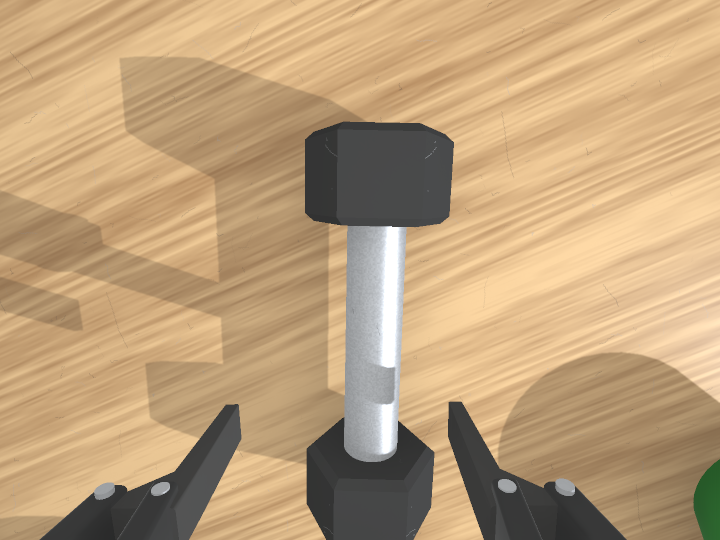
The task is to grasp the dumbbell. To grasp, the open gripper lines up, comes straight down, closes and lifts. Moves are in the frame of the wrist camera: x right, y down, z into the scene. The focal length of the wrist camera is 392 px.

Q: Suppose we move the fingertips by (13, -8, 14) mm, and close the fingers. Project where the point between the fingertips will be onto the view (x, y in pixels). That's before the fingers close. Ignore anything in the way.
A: (375, 389)

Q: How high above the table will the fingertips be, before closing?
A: 30 mm

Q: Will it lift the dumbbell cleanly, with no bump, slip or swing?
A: No.

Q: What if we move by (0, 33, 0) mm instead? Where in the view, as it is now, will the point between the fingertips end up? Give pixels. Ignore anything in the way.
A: (343, 506)
